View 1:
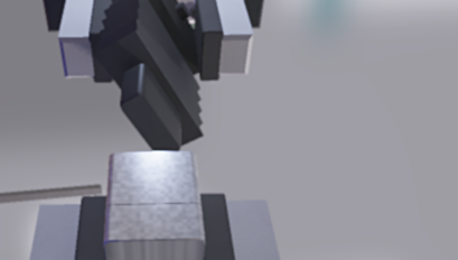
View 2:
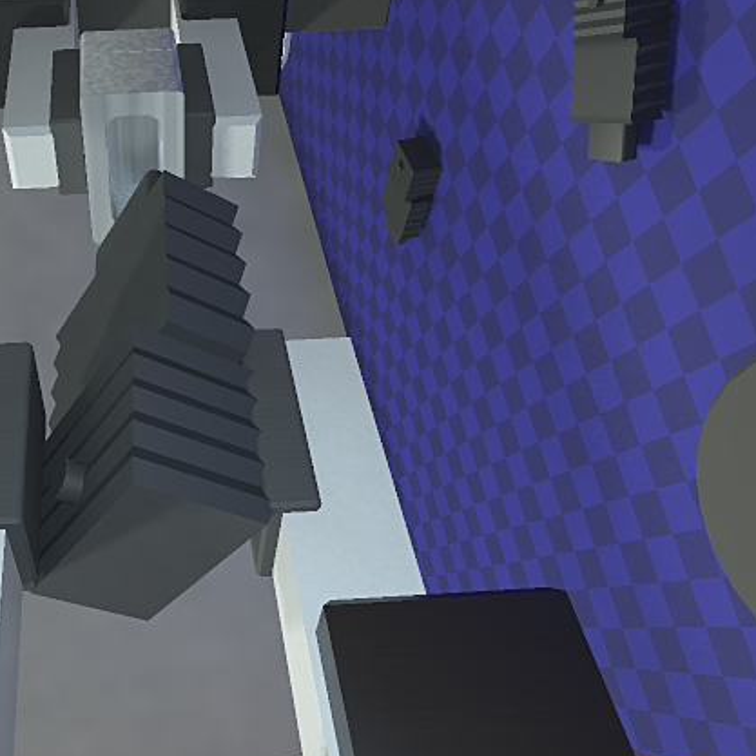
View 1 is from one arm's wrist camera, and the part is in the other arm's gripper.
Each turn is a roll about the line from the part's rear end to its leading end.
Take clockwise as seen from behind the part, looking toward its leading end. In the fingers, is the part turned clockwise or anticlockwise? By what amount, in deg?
Clockwise, 31°
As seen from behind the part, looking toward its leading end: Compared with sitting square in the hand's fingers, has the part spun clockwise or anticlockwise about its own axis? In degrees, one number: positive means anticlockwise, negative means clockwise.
-31
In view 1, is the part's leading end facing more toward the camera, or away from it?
Toward
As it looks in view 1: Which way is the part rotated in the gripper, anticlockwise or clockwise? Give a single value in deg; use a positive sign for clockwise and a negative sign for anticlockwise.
-31
